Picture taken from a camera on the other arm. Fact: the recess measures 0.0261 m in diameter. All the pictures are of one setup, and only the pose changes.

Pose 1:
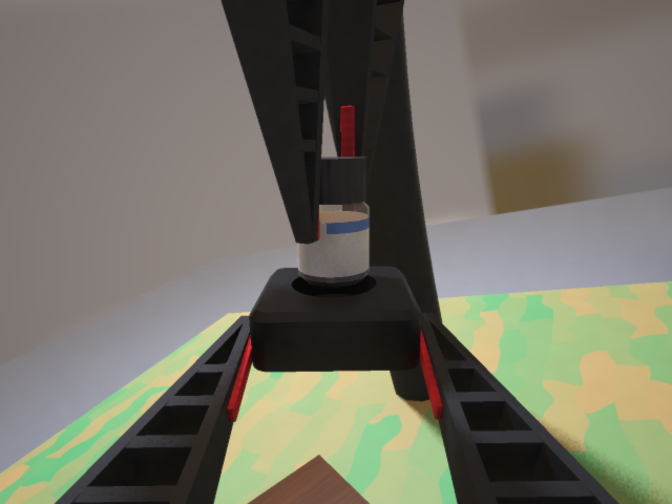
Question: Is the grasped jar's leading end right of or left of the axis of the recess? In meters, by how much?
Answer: 0.000 m

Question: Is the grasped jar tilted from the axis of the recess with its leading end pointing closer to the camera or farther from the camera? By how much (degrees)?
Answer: 0 degrees

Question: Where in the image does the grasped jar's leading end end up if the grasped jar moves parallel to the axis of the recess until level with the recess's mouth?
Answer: [334, 282]

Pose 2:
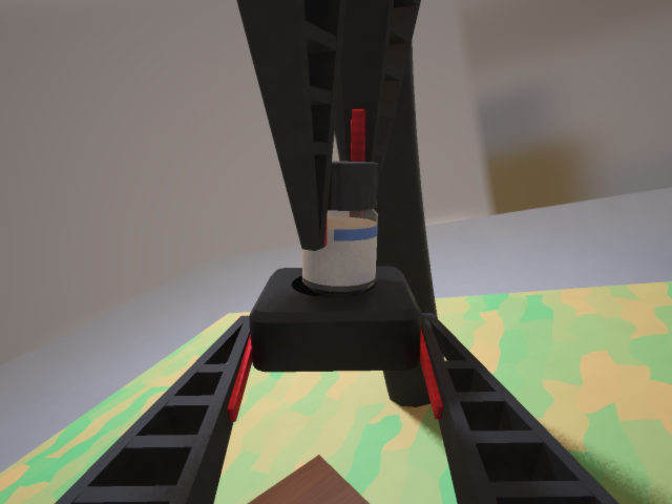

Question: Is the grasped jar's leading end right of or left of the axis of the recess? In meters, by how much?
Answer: 0.001 m right

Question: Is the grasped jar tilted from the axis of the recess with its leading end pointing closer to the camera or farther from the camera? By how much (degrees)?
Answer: 1 degree closer

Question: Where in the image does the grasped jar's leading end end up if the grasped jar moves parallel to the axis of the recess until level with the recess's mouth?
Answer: [338, 287]

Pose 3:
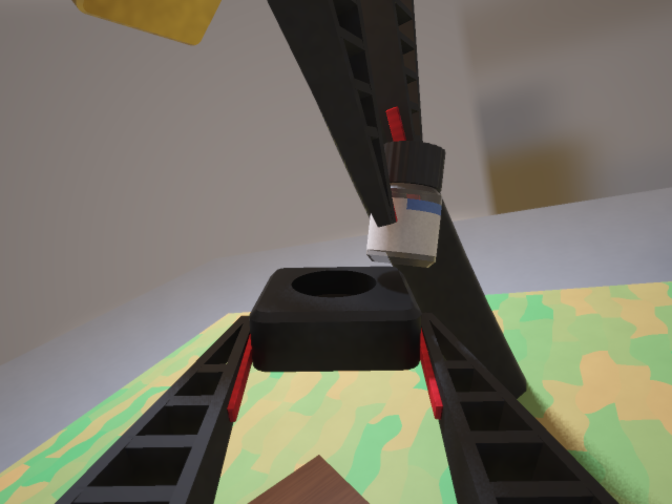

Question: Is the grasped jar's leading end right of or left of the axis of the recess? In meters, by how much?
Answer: 0.020 m right

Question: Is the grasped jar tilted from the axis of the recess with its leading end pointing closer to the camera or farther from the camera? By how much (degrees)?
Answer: 16 degrees closer

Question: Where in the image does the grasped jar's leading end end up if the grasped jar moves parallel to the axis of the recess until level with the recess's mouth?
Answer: [399, 278]

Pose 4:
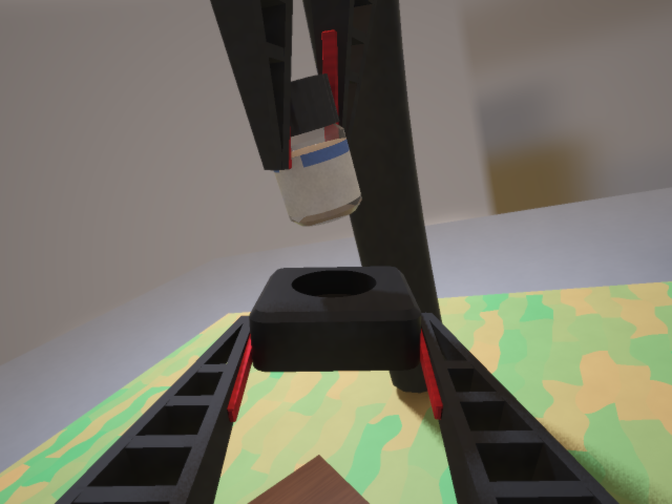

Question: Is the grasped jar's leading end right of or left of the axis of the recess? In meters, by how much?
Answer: 0.001 m left

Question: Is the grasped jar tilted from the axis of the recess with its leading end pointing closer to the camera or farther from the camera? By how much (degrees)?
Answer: 5 degrees farther

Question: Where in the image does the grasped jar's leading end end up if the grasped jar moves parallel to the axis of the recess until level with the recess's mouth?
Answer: [329, 285]

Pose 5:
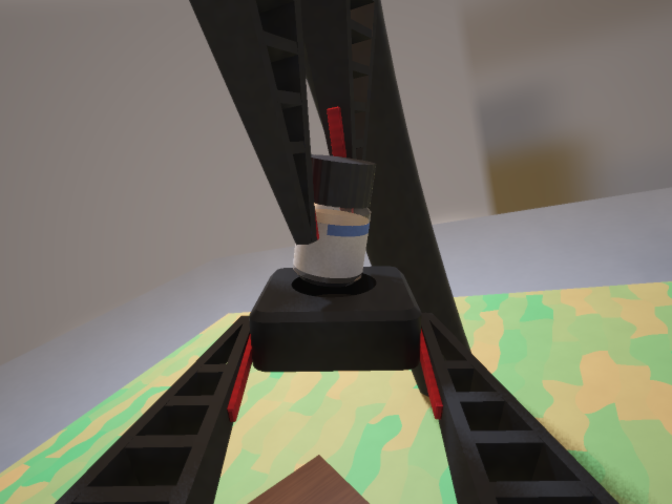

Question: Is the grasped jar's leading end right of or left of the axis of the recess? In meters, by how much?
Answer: 0.002 m left

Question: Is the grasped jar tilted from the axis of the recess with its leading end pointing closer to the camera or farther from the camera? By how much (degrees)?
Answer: 3 degrees farther

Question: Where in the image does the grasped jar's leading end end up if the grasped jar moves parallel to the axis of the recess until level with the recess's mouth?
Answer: [327, 280]

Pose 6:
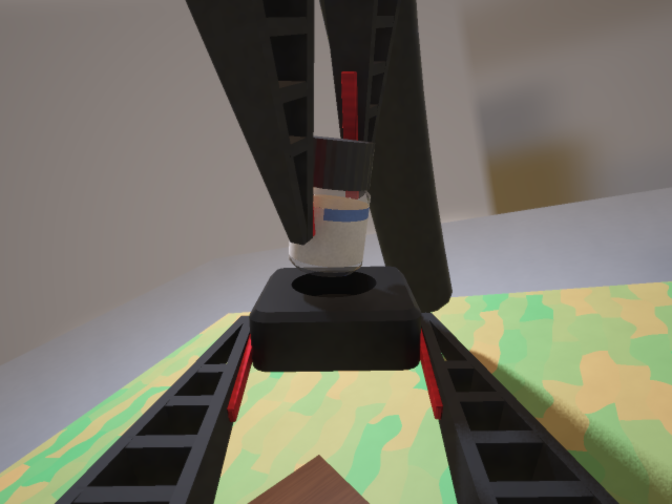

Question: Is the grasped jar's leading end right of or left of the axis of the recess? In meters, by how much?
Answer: 0.003 m left

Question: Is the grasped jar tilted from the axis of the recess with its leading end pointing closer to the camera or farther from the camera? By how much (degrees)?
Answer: 3 degrees farther

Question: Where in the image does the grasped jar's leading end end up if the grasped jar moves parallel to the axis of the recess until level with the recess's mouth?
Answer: [325, 288]

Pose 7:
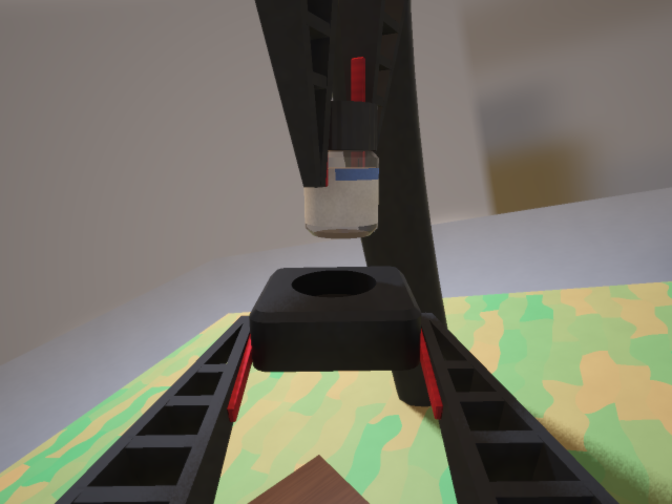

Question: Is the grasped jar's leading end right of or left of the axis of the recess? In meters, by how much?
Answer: 0.003 m right

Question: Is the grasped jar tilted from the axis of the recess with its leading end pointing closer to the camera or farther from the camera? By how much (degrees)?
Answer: 2 degrees closer

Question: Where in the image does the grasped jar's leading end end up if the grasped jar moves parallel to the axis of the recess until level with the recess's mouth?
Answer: [342, 282]

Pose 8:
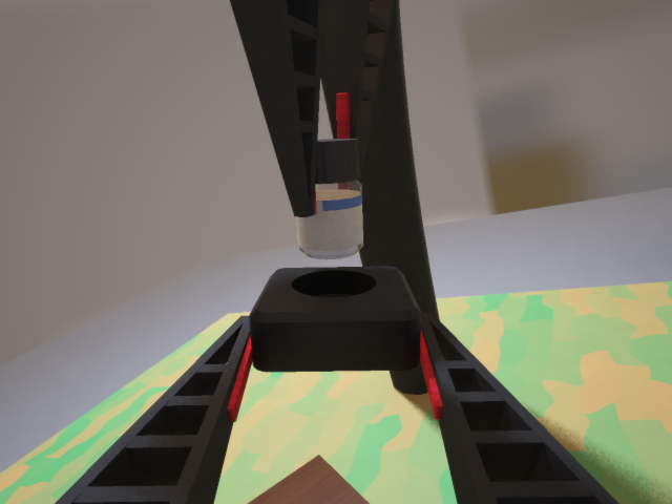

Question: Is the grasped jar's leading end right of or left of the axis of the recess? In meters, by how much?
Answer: 0.001 m left

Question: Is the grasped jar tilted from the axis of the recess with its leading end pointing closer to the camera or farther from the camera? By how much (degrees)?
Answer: 3 degrees farther

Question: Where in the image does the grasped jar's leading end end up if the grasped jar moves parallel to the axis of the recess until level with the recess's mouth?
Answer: [331, 270]
